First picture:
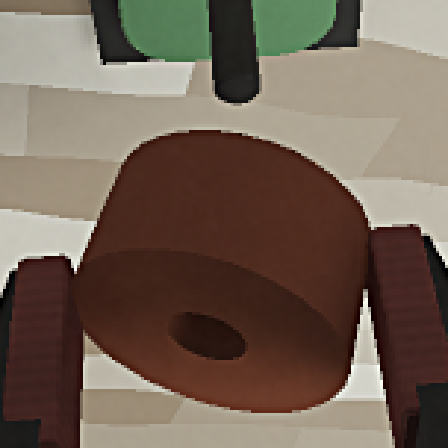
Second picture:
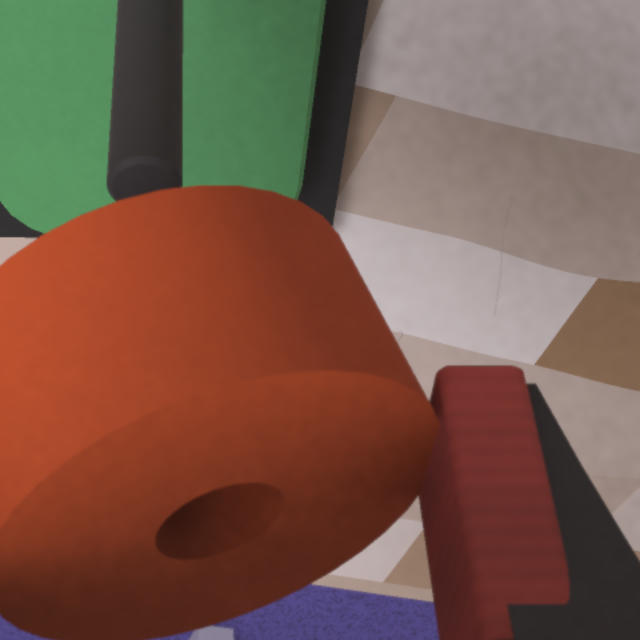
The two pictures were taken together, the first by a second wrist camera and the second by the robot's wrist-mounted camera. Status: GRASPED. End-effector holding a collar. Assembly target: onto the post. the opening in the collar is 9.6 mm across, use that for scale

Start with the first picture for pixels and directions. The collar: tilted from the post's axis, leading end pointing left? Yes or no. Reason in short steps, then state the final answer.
Leading end at (242, 216)
10 mm back along its center line: (221, 284)
If it were straight, that would be at (248, 288)
The difference has a component of 26.0 px left
At about 8.32 px/mm, that's 26.0 / 8.32 = 3.1 mm
Its tail end leans asin(3.1 / 10) = 18° that way, so its leading end points right
Final answer: No
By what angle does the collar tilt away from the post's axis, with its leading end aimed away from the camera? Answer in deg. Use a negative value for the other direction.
+3
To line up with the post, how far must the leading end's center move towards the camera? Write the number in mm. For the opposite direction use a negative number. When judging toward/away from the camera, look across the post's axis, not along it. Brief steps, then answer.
The first picture: leading end at (242, 216), post at (237, 91)
The second picture: leading end at (149, 339), post at (144, 188)
Let g be the gap along the axis, d the offset away from the first picture's camera, and s the offset to the right in the first picture
s ≈ -0.8 mm
In the first picture it looks 15.8 mm out along the axis: 0.77 g + 0.64 d = 15.8
In the second picture it looks 11.7 mm out along the axis: 0.68 g - 0.73 d + 0.03 s = 11.7
Solving: g = 19.1 mm, d = 1.7 mm
Final answer: +1.7
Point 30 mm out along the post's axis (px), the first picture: (255, 287)
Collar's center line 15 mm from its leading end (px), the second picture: (211, 500)
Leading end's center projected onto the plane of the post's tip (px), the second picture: (153, 173)
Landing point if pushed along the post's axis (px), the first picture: (232, 100)
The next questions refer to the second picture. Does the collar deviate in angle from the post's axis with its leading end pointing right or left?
Left
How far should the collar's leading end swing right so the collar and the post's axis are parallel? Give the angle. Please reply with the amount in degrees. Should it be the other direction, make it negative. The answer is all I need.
+18
